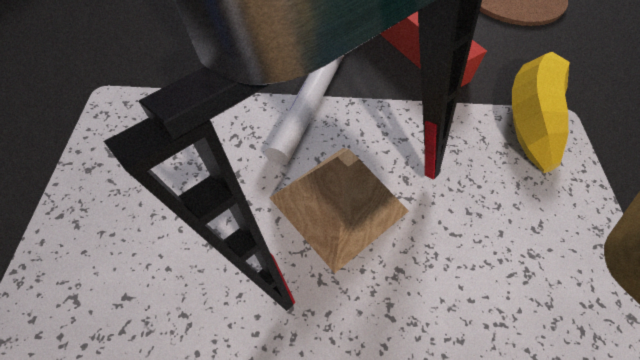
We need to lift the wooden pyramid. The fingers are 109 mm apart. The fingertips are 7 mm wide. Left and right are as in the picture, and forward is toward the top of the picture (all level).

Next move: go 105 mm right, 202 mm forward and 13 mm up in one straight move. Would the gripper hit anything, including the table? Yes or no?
Yes
